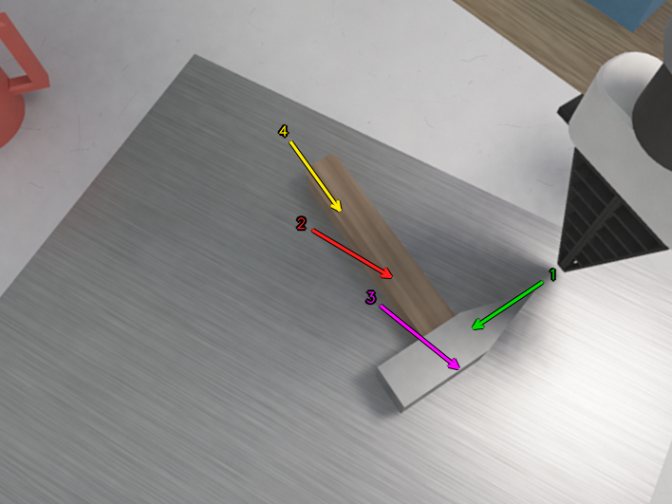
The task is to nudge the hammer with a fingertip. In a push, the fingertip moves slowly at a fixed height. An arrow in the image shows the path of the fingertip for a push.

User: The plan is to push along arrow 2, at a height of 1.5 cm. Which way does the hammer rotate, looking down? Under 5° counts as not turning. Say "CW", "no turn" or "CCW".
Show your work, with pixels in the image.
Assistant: The push goes from [313, 230] to [390, 276].
In the image, it goes mostly right.
The center of mass is at [441, 343].
The push's line passes above the center of mass.
Pushing right, above the center of mass, turns it clockwise.
Answer: CW
